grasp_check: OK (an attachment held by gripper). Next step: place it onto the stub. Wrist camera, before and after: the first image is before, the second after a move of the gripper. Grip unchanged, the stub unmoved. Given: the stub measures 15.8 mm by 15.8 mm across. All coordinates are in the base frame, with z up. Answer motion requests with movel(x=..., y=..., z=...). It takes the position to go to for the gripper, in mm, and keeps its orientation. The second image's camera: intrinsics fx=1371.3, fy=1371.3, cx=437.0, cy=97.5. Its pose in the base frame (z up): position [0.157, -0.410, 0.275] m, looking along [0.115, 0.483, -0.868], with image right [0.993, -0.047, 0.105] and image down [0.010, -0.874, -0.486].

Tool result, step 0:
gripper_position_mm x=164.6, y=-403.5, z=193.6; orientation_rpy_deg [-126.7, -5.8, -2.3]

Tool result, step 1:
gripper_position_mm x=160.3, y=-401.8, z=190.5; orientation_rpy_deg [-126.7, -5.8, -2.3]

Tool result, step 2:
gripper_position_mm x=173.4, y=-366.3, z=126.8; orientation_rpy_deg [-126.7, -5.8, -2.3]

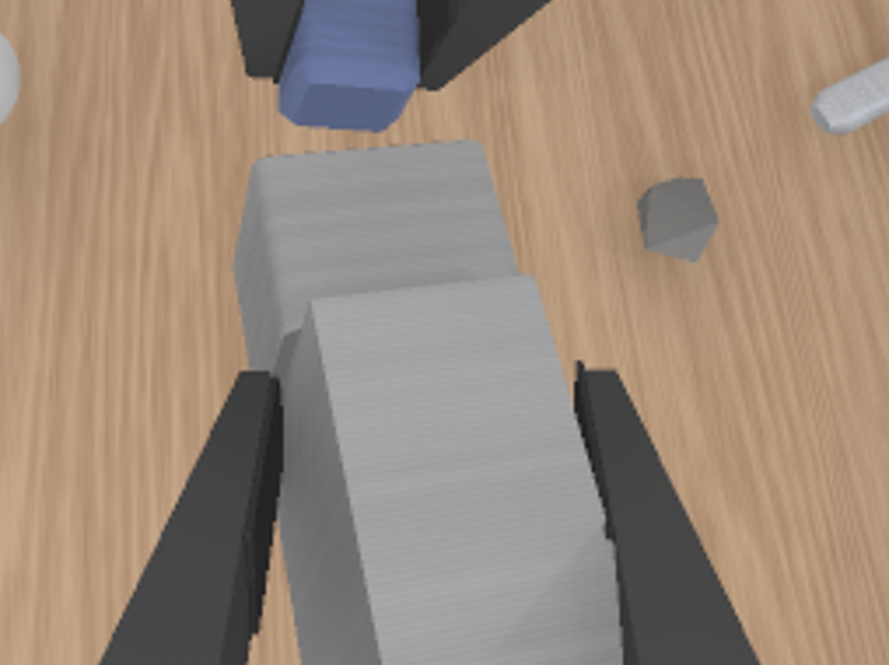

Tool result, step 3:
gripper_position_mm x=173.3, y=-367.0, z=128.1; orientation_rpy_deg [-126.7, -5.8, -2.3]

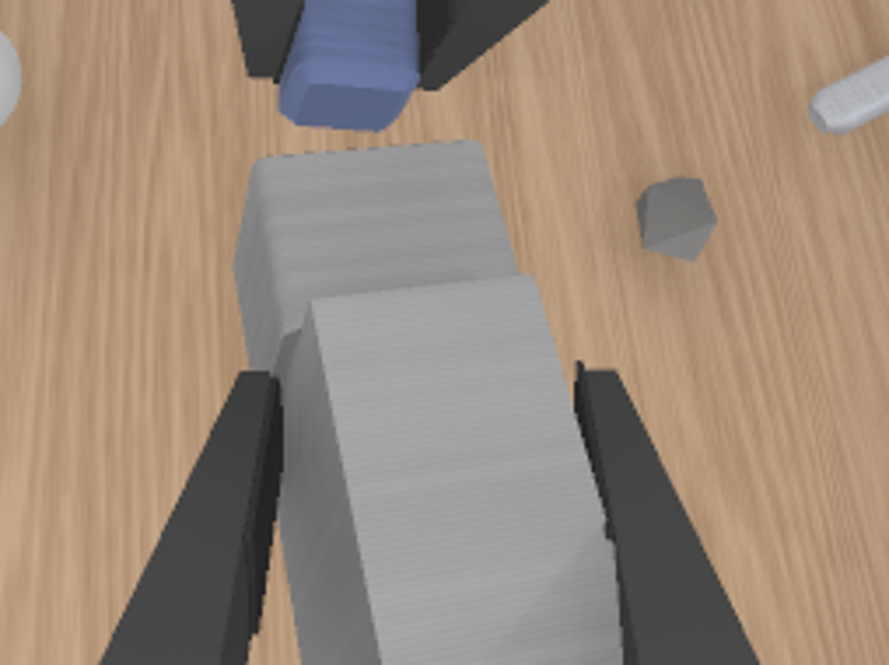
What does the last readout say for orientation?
[-126.7, -5.8, -2.3]
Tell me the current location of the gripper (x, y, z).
x=173.3, y=-367.0, z=128.1
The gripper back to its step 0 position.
movel(x=164.6, y=-403.5, z=193.6)
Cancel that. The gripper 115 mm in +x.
movel(x=288.3, y=-367.0, z=128.1)
